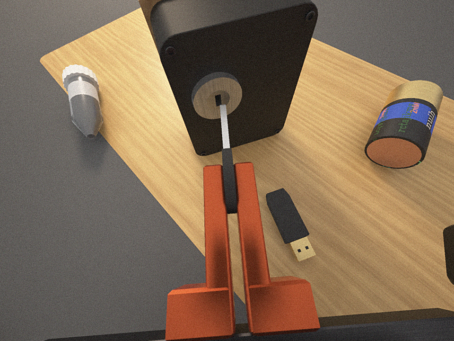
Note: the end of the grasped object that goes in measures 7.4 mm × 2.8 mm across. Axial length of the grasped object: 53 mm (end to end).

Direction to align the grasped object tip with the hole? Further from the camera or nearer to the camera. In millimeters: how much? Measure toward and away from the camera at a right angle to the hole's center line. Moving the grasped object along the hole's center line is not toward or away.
further, 7.2 mm
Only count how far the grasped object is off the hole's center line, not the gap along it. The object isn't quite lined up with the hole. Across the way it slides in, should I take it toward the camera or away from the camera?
away
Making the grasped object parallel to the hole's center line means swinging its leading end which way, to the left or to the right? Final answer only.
left
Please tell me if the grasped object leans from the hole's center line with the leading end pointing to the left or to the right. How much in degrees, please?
right, 14 deg
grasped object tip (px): (222, 106)
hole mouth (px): (218, 100)
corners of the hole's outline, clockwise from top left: (214, 95), (220, 94), (221, 104), (216, 106)
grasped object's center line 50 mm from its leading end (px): (231, 204)
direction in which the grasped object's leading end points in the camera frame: [-0.07, -0.90, 0.43]
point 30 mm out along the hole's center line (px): (235, 142)
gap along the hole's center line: 12.1 mm
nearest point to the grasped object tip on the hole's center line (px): (224, 116)
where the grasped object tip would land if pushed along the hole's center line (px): (216, 90)
